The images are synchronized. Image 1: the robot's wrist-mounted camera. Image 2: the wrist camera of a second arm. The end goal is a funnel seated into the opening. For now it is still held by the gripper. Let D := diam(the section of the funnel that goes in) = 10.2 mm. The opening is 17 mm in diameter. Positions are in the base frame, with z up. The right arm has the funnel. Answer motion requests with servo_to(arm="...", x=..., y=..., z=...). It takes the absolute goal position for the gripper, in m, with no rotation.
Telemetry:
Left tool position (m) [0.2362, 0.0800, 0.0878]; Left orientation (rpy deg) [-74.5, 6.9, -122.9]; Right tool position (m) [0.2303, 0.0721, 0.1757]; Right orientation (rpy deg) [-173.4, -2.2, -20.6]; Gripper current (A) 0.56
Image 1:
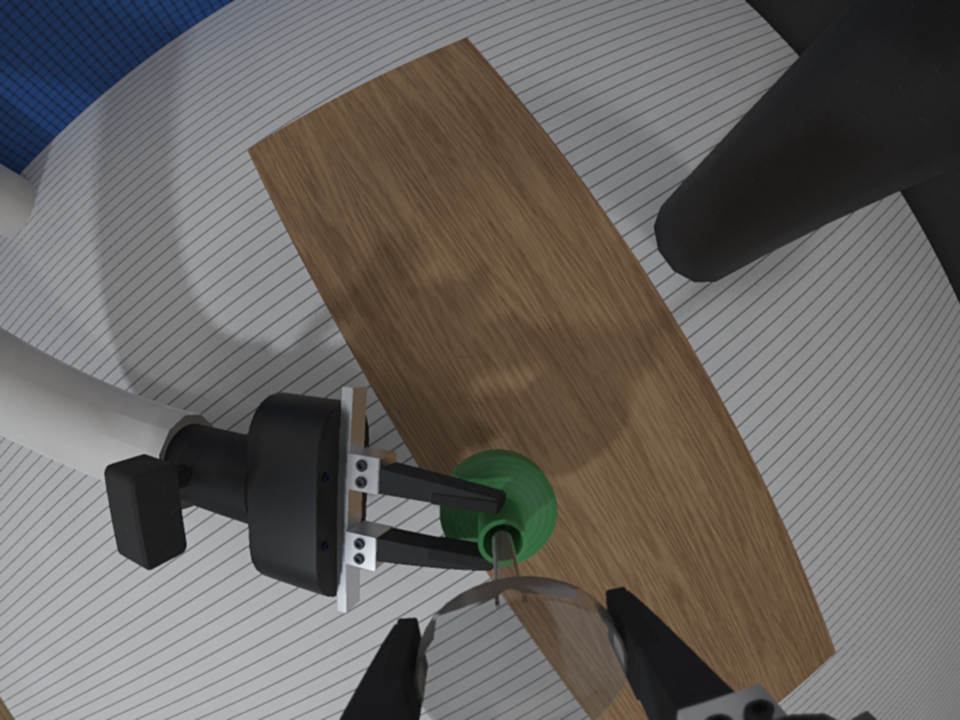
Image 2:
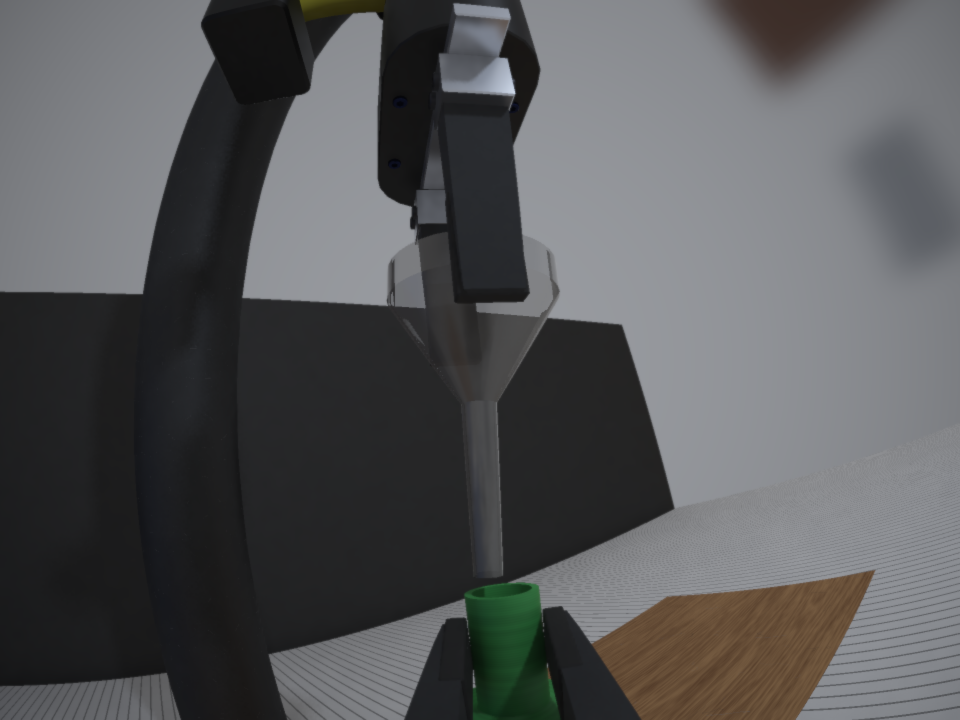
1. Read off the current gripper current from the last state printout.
0.56 A
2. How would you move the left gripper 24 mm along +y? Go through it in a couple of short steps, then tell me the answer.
Now at [0.2362, 0.0800, 0.0878]
Move by [0.0000, 0.0240, 0.0000]
x: 0.2362 + 0.0000 = 0.2362
y: 0.0800 + 0.0240 = 0.1040
z: 0.0878 + 0.0000 = 0.0878
Final answer: servo_to(arm="left", x=0.2362, y=0.1040, z=0.0878)
